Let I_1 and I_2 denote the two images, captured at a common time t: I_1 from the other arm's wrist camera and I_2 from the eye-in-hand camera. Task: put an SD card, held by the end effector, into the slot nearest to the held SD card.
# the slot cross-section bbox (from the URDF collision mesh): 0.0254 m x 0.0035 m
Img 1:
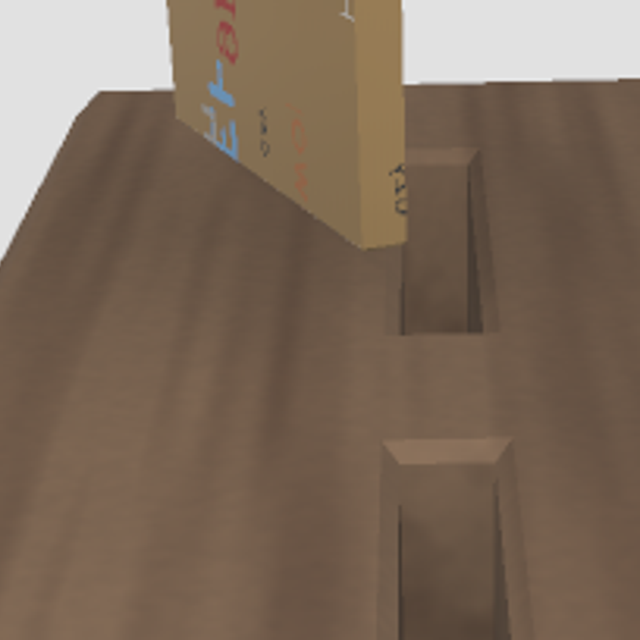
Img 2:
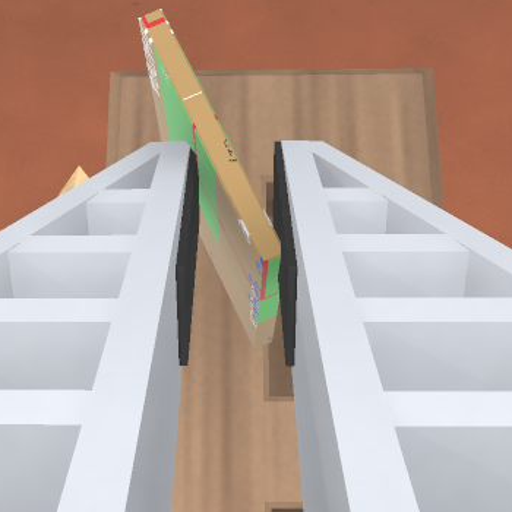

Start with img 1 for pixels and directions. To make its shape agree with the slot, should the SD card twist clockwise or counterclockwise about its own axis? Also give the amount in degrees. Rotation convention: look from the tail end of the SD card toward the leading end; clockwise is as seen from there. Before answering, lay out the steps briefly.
Across its leading end, its midline runs from (260,180) to (300,174)
Matched to the slot, that would run from (258,178) to (302,177)
So it's rolled about 25° counterclockwise
Answer: Clockwise, 25°

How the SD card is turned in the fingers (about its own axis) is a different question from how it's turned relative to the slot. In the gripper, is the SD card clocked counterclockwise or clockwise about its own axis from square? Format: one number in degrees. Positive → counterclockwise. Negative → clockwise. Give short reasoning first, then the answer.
Across its leading end, its midline runs from (260,180) to (300,174)
Square in the fingers, that would run from (258,178) to (302,177)
So it's rolled about 25° counterclockwise
Answer: 25

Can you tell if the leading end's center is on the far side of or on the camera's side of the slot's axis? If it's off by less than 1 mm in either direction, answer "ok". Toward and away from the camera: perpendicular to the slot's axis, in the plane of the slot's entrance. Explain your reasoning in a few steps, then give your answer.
Img 1: leading end at (280,177), slot at (438,230)
Img 2: leading end at (217,251), slot at (283,283)
Let g be the gap along the axis, d the offset away from img 1's camera, and s the offset to the right in img 1
s ≈ -7.4 mm
In img 1 it looks 2.5 mm out along the axis: 0.95 g + 0.31 d + 0.01 s = 2.5
In img 2 it looks 2.2 mm out along the axis: 0.28 g + 0.94 d + 0.21 s = 2.2
Solving: g = 1.6 mm, d = 3.5 mm
Answer: Far side

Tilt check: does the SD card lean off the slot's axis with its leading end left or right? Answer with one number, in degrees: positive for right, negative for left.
0
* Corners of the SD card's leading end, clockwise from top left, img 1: (176,120), (214,115), (406,246), (362,254)
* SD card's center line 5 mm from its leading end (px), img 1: (274,69)
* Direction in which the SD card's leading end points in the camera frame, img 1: [0.03, 0.83, 0.56]
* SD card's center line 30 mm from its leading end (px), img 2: (209,139)
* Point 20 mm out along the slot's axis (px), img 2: (293,224)
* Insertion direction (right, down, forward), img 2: [0.04, 0.32, 0.95]
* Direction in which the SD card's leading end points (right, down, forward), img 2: [0.04, 0.32, 0.95]
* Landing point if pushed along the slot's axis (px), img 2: (217,255)
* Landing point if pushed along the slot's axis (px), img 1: (282,211)
